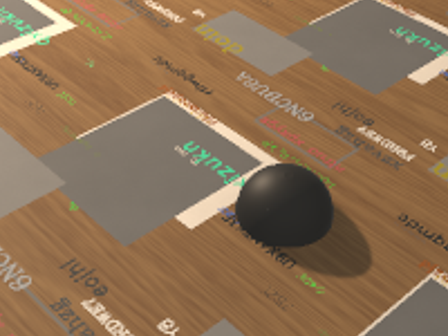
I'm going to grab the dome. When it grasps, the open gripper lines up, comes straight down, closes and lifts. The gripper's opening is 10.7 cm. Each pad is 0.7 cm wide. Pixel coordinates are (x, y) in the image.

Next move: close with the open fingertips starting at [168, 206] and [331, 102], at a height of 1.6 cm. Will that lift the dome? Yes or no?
No
